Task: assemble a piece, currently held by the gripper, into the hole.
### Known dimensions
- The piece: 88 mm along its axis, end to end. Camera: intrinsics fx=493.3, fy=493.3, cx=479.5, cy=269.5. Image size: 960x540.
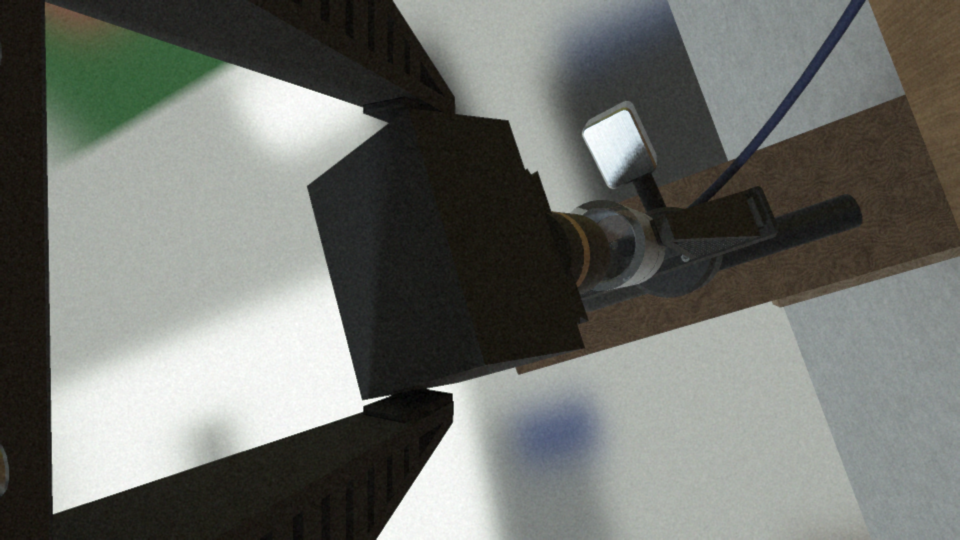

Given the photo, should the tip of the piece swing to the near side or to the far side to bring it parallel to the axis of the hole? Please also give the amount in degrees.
Far side, 6°

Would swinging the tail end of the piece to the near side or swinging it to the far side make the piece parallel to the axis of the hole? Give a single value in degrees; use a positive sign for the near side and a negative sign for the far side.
6

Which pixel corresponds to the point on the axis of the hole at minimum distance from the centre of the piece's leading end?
(575, 243)

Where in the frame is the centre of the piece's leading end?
(572, 254)

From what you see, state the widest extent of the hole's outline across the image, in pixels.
72 px

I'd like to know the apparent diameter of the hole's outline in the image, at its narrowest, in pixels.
70 px

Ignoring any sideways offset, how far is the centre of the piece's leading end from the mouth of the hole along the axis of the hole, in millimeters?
27.1 mm

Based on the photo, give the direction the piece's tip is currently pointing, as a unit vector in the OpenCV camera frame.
[0.59, -0.05, 0.81]

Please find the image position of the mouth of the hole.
(598, 245)

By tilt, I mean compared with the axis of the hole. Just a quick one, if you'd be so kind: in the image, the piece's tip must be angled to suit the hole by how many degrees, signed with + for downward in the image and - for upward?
+2°

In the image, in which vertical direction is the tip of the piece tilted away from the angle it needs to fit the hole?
Up

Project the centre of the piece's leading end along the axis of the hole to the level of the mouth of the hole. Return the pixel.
(595, 255)

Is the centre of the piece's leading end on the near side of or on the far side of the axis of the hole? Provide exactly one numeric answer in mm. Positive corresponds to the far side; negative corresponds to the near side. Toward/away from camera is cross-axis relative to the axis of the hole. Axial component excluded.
0.7
